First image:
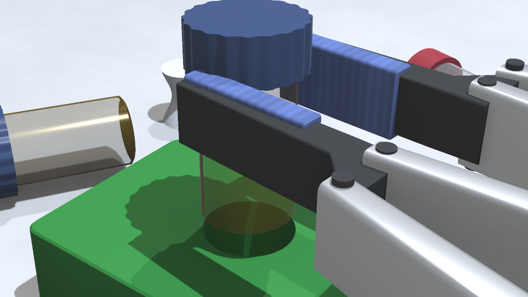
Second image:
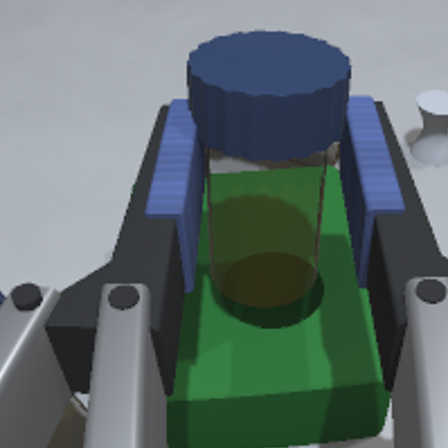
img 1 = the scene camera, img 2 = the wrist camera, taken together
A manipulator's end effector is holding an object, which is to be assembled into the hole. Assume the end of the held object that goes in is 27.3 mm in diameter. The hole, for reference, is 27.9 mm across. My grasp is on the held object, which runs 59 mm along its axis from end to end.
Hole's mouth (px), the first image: (249, 227)
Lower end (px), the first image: (248, 211)
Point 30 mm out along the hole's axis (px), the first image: (251, 141)
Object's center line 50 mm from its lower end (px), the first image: (247, 48)
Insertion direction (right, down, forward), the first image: [-0.03, 0.86, 0.51]
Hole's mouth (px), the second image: (272, 288)
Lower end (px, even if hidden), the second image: (263, 272)
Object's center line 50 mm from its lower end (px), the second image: (268, 97)
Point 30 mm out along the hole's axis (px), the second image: (270, 202)
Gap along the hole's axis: 7.7 mm
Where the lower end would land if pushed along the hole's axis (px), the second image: (264, 291)
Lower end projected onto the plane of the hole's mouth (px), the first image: (247, 232)

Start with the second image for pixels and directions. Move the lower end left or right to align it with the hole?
Right

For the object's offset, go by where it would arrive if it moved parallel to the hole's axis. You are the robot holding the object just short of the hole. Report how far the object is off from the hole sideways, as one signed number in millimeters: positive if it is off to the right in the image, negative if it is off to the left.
-2.1 mm

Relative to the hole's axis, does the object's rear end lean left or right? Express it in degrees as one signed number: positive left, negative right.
-2

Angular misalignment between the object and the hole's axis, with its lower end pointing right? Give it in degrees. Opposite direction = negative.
-2

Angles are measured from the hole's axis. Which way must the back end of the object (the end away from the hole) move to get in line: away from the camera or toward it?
Toward it

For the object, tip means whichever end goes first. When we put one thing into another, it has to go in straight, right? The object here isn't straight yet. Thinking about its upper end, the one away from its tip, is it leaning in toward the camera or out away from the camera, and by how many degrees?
Out away from the camera, 4 degrees.
